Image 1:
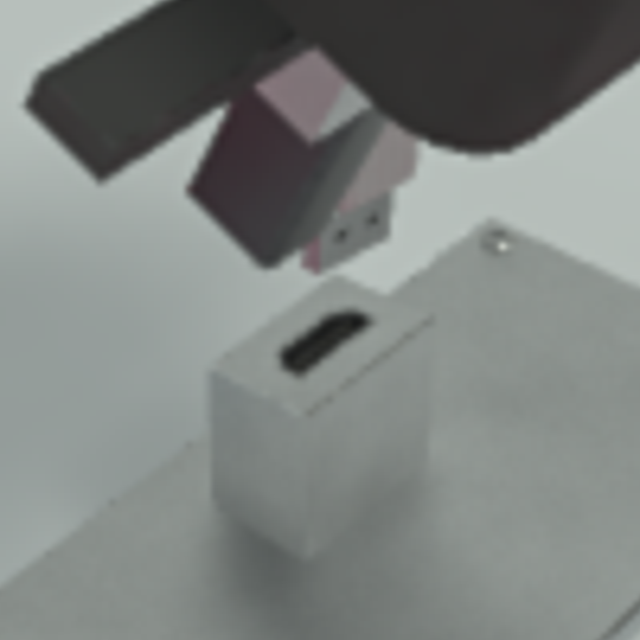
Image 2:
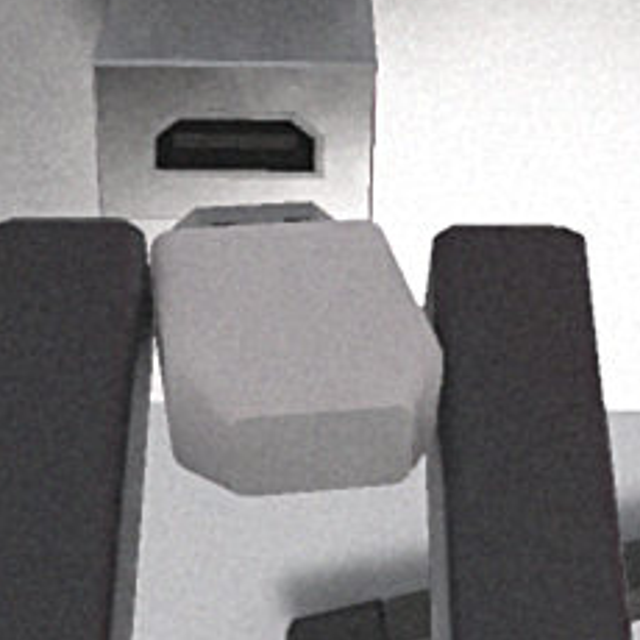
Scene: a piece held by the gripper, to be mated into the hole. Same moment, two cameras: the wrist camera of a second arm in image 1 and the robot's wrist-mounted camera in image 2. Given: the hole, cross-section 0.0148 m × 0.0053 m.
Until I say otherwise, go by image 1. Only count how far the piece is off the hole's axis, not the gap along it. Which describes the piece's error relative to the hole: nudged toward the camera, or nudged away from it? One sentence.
It's nudged away from the camera.

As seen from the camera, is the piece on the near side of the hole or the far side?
far

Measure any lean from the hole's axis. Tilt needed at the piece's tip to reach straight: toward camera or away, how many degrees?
Away, 9°

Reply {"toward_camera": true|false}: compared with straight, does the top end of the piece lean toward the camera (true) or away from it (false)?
{"toward_camera": false}

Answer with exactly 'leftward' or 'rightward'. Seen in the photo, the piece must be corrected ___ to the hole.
leftward

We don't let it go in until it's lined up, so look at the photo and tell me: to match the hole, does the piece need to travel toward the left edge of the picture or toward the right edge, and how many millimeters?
Toward the left edge, 2.4 mm

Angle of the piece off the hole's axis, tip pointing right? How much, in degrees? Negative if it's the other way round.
-4

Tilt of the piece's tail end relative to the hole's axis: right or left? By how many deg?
right, 4°
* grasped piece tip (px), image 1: (340, 252)
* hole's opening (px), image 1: (321, 340)
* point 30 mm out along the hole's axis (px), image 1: (320, 143)
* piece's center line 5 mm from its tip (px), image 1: (343, 216)
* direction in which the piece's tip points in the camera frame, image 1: [-0.07, 0.86, 0.50]
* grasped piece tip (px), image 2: (253, 227)
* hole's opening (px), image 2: (235, 145)
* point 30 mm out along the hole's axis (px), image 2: (217, 315)
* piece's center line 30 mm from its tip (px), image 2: (310, 413)
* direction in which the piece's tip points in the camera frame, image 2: [-0.16, -0.45, 0.88]
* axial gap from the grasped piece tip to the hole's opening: 13.3 mm
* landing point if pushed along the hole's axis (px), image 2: (258, 159)
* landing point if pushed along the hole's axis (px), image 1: (340, 336)

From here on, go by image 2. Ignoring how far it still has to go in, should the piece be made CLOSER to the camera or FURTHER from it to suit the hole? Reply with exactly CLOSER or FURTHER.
CLOSER

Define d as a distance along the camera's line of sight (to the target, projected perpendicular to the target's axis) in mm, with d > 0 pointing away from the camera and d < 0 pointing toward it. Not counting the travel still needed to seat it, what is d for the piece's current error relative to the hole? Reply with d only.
1.2

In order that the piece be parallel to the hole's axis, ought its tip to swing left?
no

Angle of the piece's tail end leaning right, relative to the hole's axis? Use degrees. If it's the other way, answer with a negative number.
9
